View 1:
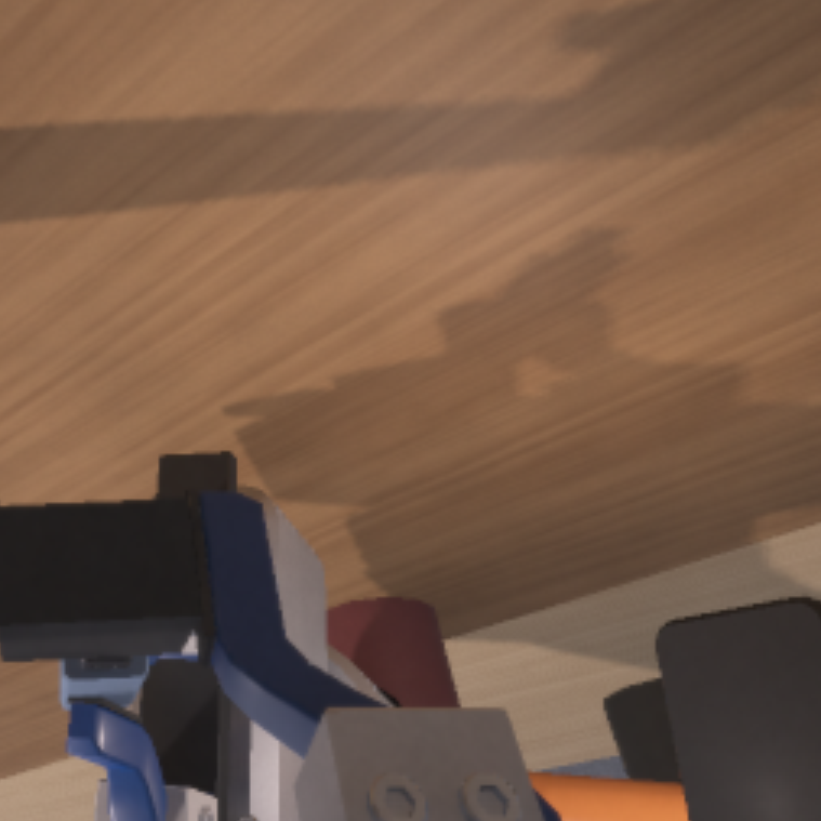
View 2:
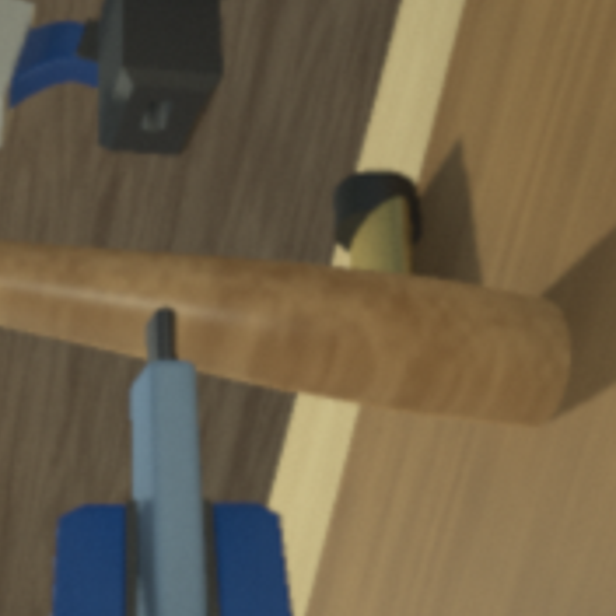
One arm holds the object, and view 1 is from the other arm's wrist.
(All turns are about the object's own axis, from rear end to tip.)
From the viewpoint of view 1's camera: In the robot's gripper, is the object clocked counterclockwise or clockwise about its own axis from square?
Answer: counterclockwise
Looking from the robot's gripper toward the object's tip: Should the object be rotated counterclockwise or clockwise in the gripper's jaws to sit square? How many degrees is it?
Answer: 10.0 degrees counterclockwise
